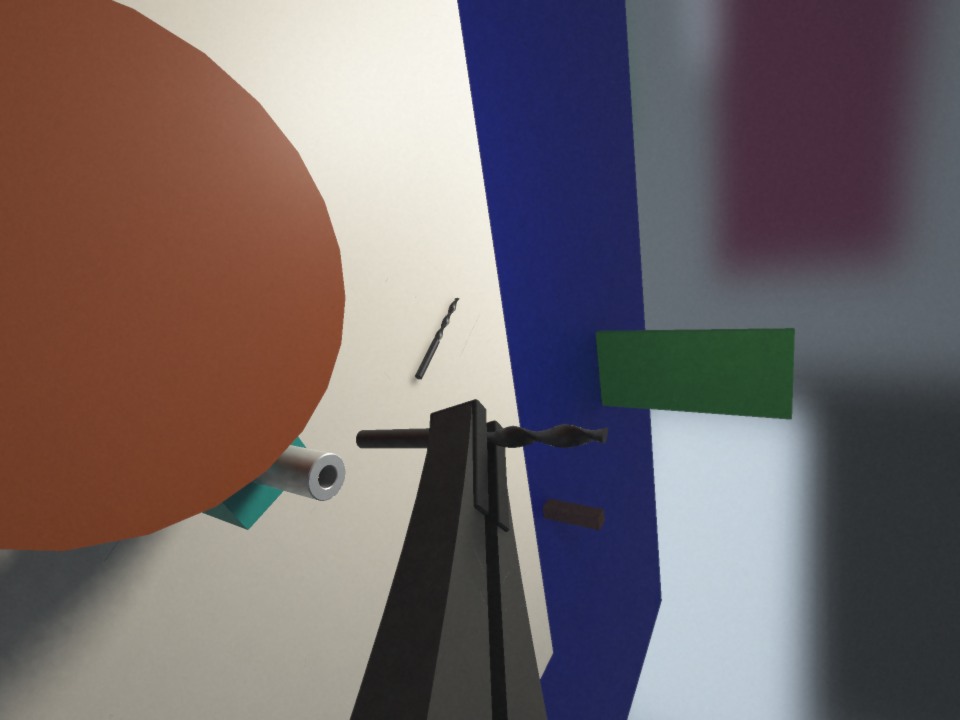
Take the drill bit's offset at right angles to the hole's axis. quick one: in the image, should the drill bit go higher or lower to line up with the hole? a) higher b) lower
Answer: b

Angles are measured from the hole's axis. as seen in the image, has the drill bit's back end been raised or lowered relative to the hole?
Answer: it's been raised.
